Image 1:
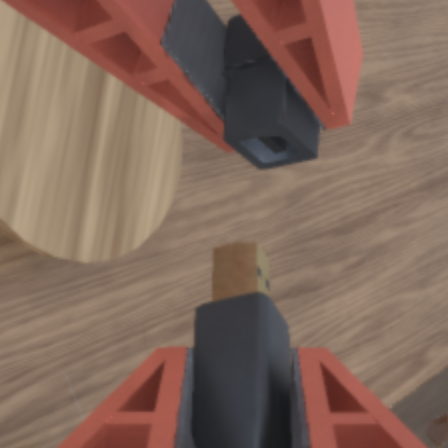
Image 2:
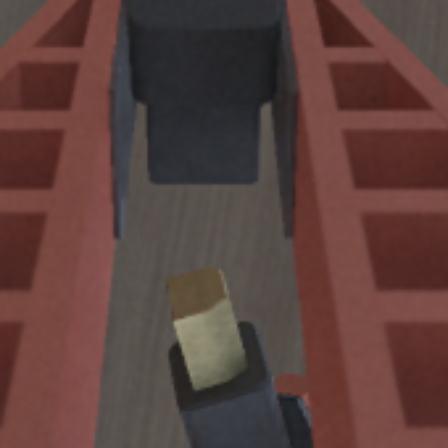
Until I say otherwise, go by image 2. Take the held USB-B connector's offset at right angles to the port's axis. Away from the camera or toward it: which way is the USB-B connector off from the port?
toward
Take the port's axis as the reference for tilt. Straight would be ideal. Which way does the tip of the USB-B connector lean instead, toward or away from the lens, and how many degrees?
Away from the lens, 11°
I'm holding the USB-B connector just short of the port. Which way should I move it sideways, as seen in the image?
Right.
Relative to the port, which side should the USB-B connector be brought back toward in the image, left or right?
Right
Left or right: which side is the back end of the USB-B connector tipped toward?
Right
